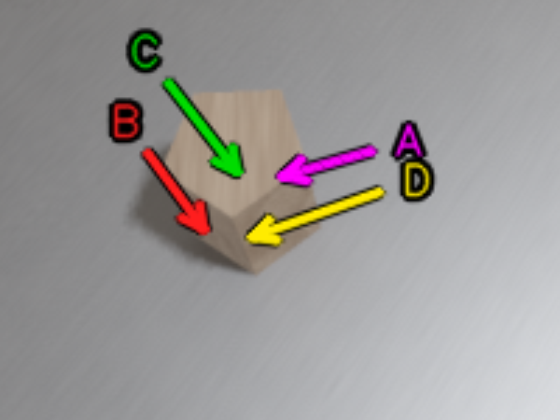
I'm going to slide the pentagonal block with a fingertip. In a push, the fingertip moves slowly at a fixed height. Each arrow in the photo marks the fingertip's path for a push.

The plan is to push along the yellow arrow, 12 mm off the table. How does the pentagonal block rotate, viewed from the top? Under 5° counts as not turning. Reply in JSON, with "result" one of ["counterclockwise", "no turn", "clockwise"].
{"result": "clockwise"}
